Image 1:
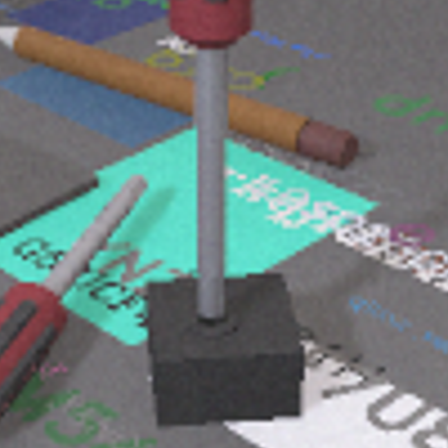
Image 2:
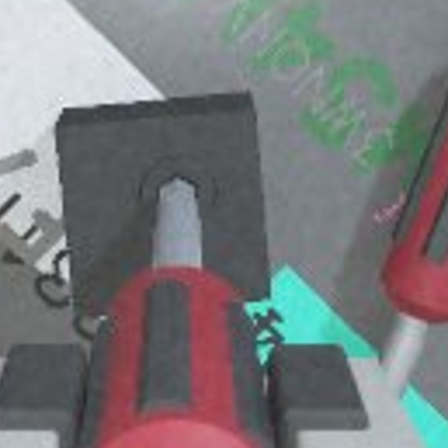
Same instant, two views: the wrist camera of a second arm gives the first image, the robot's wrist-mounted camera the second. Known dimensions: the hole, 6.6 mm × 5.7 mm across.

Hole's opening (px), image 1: (212, 318)
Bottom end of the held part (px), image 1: (212, 312)
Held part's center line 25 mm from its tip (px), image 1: (212, 204)
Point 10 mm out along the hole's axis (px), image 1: (211, 276)
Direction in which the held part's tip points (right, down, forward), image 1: [0.02, 0.83, 0.56]
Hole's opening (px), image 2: (177, 195)
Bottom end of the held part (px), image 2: (177, 196)
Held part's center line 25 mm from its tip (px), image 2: (177, 242)
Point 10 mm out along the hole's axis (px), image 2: (177, 211)
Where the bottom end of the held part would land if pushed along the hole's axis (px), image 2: (177, 194)
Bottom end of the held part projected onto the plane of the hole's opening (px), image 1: (212, 318)
